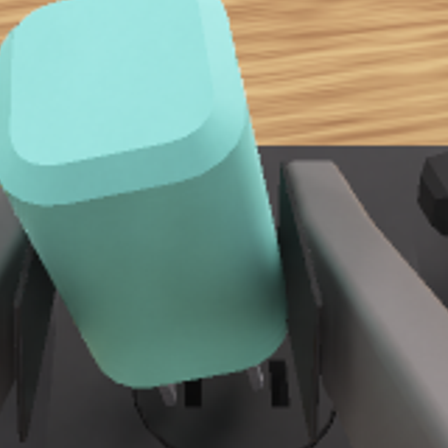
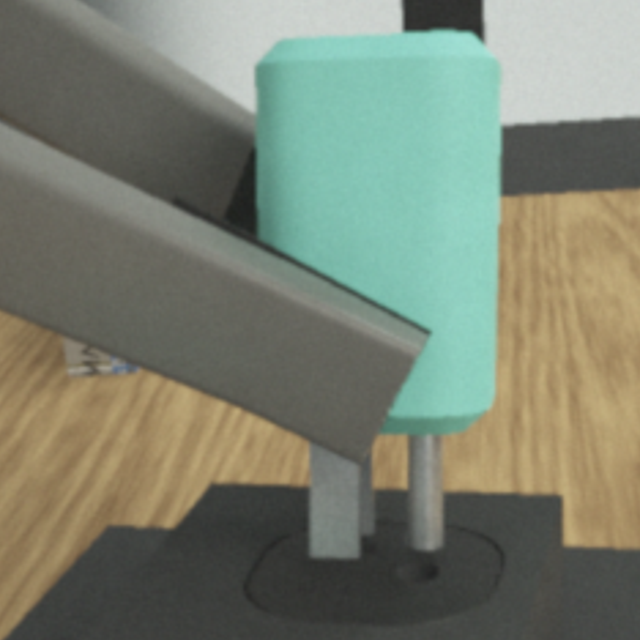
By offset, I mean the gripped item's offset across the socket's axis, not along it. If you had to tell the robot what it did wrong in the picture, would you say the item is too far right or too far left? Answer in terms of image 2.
I'd say it's too far right.
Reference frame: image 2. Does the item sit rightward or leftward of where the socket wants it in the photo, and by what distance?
Rightward, 1.0 mm
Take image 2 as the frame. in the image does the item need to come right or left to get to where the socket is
left
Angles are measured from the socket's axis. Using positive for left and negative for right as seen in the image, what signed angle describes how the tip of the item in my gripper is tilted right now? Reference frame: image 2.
3.1°
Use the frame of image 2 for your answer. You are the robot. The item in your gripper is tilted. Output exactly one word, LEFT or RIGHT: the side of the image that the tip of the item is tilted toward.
LEFT
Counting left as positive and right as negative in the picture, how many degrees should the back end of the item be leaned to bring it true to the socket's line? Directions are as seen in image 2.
3.1°
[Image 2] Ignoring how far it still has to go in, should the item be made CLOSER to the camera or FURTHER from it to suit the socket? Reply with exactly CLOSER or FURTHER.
CLOSER
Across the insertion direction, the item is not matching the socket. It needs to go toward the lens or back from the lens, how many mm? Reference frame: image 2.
Toward the lens, 3.8 mm.
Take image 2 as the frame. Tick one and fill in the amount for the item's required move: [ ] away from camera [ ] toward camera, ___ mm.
Toward camera, 3.8 mm
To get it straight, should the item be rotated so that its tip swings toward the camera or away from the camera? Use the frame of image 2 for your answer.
Away from the camera
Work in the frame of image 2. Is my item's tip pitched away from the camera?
No.
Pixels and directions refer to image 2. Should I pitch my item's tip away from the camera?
Yes.
